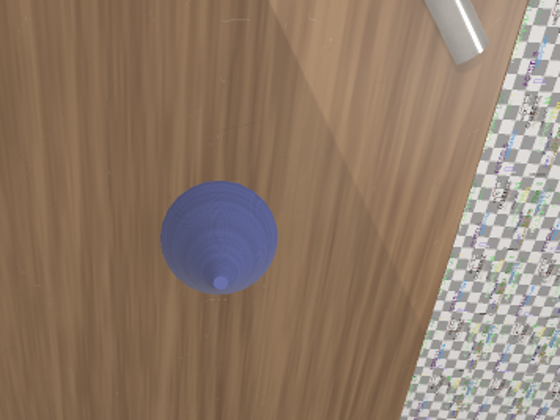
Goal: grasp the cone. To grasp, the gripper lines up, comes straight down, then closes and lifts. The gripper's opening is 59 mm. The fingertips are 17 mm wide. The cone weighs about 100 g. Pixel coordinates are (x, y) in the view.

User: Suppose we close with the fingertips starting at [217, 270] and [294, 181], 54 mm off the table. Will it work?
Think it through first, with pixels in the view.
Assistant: Way in: a finger hits the cone at [224, 288].
Answer: No.
